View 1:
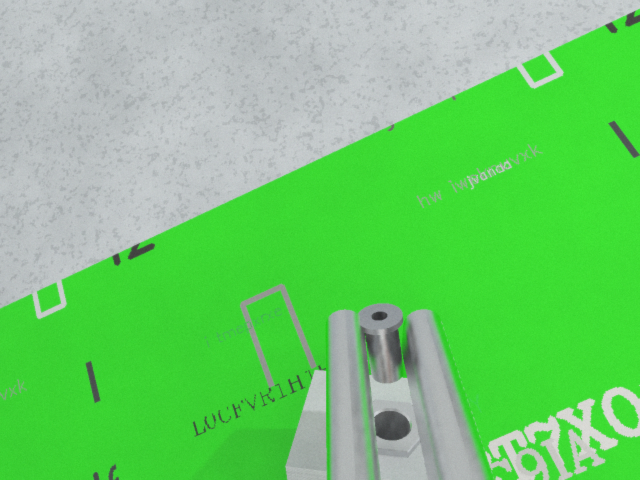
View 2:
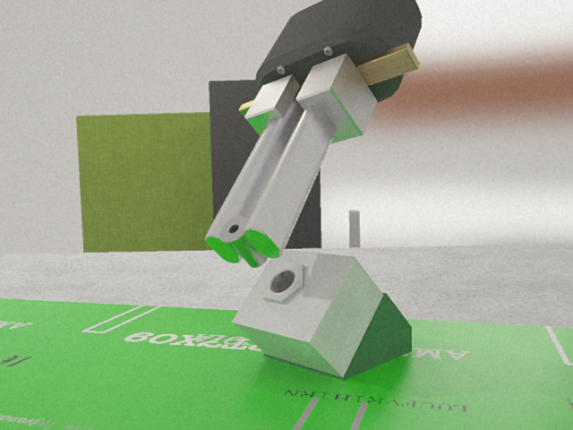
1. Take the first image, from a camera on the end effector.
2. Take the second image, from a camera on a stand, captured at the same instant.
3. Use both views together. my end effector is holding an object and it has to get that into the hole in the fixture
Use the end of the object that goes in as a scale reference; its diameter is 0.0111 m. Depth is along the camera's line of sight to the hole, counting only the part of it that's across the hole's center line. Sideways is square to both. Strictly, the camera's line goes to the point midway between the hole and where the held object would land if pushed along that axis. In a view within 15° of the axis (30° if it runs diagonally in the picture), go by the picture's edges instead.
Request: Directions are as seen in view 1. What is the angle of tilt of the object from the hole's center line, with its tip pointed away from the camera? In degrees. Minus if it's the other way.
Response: -1

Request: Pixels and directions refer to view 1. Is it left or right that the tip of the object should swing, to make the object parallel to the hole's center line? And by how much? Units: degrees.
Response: left, 6°

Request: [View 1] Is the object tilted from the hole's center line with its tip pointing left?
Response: no

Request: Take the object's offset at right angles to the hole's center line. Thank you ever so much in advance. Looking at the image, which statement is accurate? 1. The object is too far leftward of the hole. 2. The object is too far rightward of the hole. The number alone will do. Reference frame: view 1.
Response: 1

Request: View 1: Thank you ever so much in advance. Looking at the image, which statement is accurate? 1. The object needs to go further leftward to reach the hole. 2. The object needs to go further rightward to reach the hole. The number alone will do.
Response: 2

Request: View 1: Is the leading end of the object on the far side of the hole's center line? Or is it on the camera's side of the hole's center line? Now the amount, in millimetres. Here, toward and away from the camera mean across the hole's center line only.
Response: far side, 2 mm

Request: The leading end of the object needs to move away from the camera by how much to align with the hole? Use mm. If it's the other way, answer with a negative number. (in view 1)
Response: -2

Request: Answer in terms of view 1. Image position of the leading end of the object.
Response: (387, 372)

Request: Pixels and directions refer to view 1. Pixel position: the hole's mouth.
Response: (390, 423)

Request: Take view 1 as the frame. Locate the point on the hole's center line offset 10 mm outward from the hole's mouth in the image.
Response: (390, 402)

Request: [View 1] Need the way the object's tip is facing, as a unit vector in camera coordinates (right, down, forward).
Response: [0.17, 0.90, 0.41]

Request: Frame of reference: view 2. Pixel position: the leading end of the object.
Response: (258, 258)

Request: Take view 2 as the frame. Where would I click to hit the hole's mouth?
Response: (282, 280)

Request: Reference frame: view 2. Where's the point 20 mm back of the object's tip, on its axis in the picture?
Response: (237, 233)

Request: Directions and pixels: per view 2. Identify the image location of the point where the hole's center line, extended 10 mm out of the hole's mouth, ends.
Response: (271, 268)

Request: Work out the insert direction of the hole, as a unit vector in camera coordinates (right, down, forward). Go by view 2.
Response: [0.52, 0.64, 0.57]

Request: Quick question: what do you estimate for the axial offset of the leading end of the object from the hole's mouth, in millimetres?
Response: 22 mm

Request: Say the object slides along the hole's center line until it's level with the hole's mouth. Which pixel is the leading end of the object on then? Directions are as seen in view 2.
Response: (281, 284)

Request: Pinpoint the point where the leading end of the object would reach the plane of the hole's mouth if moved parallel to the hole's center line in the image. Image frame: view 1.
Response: (387, 418)
